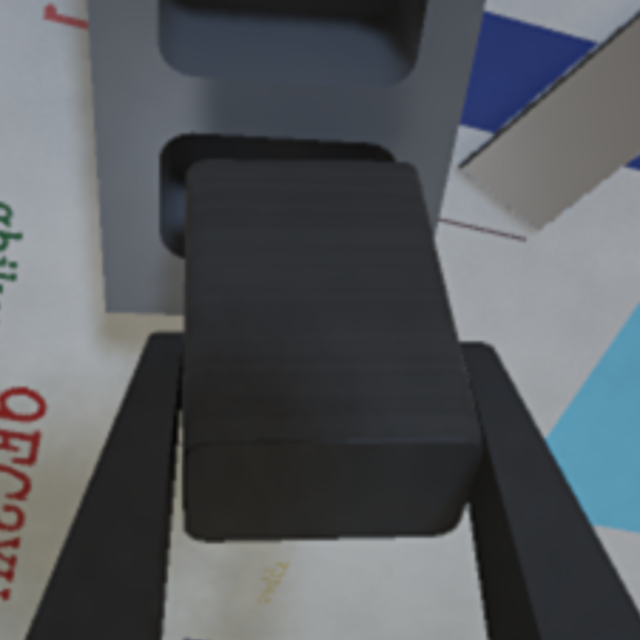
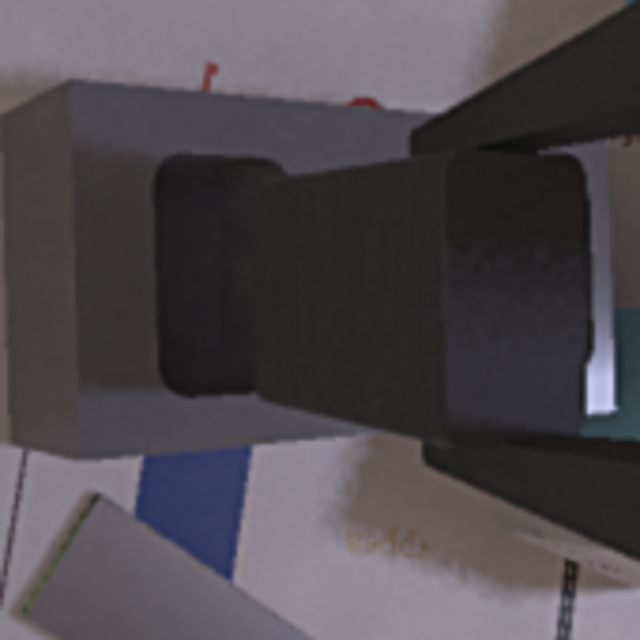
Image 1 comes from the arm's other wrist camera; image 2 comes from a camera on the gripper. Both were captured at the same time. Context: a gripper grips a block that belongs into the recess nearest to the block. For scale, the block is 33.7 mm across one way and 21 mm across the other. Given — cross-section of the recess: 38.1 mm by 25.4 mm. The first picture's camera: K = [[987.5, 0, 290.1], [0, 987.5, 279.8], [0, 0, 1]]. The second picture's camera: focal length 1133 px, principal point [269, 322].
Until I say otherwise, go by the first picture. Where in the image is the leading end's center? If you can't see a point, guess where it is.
[299, 214]

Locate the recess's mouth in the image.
[276, 204]

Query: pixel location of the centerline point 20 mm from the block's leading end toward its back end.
[310, 313]

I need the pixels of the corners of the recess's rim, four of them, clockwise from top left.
[158, 130], [402, 144], [380, 269], [160, 258]

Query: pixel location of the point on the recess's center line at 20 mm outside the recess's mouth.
[276, 282]

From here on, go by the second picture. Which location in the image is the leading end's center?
[314, 290]

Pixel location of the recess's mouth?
[227, 275]

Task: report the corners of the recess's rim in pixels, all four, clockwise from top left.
[151, 150], [291, 159], [298, 391], [159, 400]

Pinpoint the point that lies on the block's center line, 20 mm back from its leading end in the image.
[384, 293]

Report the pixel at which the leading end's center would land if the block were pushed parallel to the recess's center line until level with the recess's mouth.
[269, 293]

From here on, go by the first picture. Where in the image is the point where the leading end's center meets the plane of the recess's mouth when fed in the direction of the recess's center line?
[298, 165]

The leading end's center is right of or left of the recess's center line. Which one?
right

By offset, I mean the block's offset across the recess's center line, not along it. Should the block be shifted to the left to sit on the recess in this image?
Yes

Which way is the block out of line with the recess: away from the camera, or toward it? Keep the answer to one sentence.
It is out of line toward the camera.

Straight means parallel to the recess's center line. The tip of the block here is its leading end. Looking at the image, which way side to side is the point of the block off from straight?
Left

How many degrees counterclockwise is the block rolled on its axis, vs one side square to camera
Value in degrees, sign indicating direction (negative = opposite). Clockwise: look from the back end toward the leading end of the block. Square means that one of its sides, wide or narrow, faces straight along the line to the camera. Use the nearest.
-8.6

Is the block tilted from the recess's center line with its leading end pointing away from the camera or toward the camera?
toward

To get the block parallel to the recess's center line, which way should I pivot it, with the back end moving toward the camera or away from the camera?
toward
